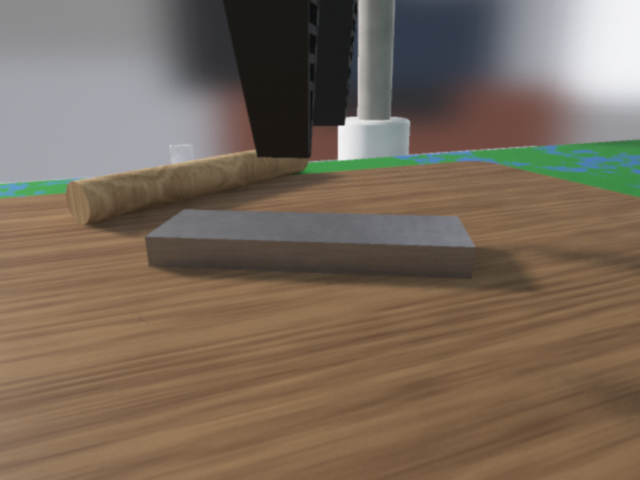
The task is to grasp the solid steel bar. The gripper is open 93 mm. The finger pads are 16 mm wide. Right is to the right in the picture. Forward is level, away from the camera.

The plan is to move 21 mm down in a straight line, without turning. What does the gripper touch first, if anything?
Nothing
